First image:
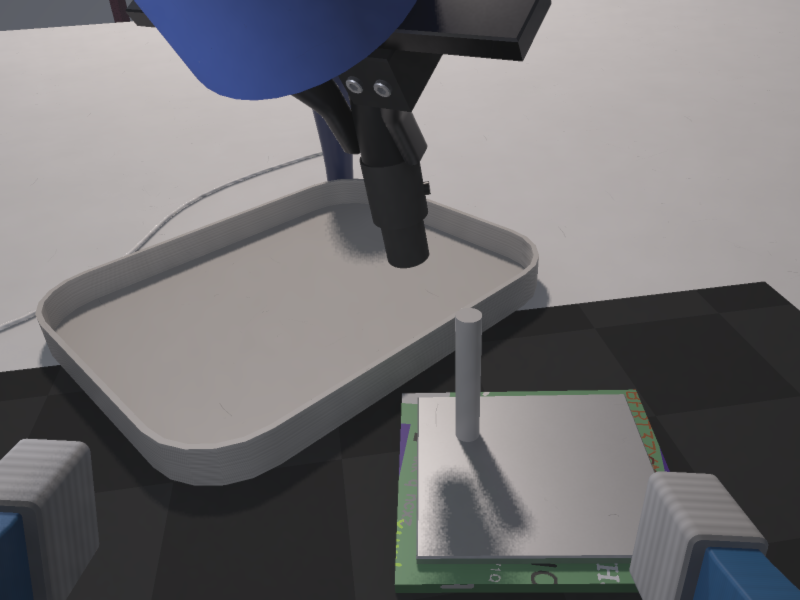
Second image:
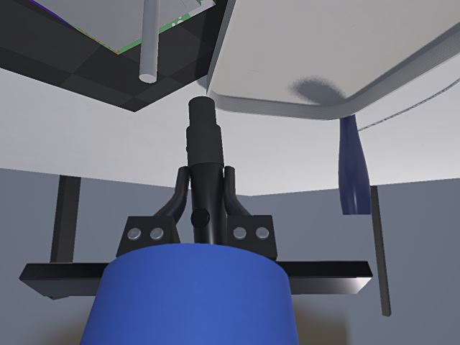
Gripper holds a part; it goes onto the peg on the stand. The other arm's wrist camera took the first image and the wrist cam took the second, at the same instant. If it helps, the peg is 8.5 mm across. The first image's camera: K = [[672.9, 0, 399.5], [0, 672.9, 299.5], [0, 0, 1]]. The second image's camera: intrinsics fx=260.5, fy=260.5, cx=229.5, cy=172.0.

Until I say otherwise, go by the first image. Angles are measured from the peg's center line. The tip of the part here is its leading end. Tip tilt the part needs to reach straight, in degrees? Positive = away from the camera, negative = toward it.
-3°
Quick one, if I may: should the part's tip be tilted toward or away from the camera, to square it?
Toward
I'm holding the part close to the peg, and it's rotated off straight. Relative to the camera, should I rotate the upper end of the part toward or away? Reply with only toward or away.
away
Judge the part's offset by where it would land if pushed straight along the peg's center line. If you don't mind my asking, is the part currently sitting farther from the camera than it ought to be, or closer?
farther
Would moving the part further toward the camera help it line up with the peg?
Yes
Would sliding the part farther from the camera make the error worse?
Yes
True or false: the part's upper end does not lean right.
true
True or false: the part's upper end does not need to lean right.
false
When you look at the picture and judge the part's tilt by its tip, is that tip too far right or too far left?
The tip is too far right.
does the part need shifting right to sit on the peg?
yes
